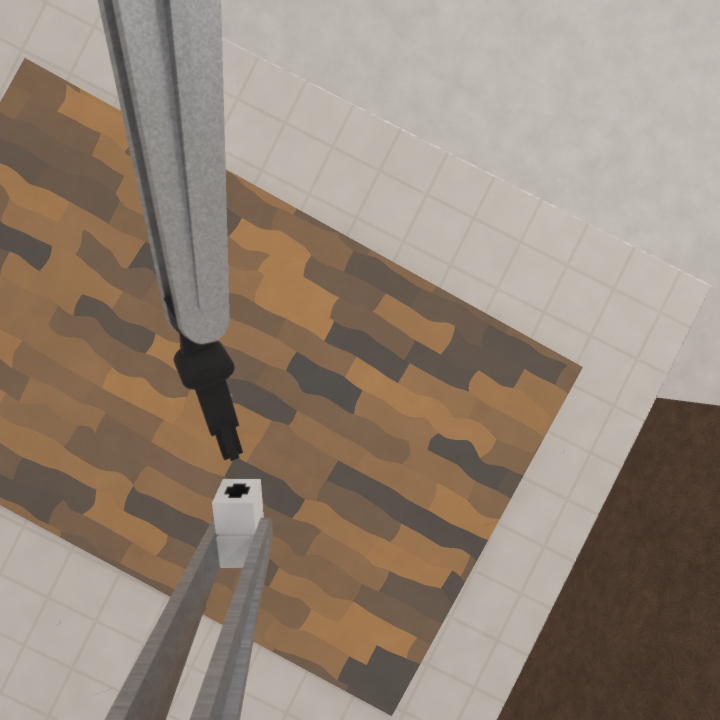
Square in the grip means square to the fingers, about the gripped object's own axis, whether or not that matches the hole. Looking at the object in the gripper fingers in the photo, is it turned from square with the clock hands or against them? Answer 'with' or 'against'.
with
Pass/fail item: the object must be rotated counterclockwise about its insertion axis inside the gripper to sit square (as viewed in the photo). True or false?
True
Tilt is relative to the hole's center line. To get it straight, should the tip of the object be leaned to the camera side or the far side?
Lean it 11° to the camera side.
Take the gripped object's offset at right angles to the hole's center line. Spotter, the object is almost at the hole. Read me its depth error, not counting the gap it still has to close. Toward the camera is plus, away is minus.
-3.3 mm
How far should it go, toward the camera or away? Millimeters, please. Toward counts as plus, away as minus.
+3.3 mm
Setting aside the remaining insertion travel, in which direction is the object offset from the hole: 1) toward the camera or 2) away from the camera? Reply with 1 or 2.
2
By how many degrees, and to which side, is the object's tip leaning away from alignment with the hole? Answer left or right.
9 degrees, right
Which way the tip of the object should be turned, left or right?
It should be turned to the left.
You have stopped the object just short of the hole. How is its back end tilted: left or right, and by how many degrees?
Left, 9°
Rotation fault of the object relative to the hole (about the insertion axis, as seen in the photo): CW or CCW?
CCW
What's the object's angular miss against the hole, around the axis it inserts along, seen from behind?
28 degrees counterclockwise
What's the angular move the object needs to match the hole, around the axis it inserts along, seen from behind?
28 degrees clockwise
